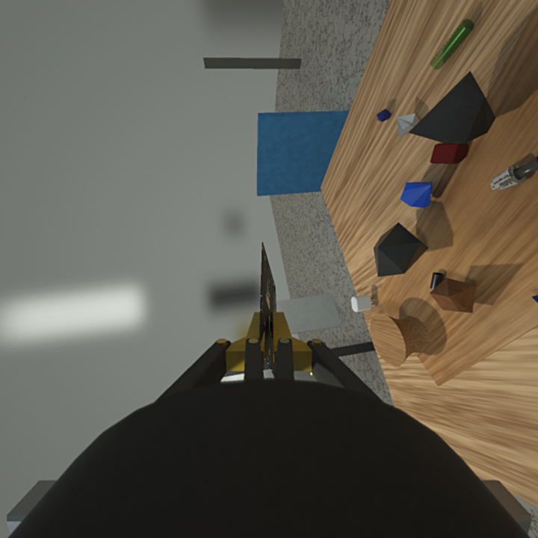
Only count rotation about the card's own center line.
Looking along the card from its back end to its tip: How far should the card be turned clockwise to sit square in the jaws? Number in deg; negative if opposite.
12
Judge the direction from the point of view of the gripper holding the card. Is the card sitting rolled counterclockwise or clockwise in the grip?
Counterclockwise
